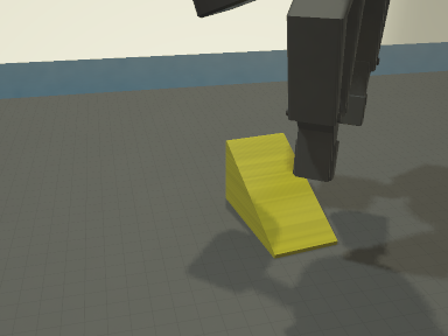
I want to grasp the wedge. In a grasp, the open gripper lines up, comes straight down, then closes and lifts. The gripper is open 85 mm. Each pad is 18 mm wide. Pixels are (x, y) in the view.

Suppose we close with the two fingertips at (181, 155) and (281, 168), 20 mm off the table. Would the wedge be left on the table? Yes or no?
Yes
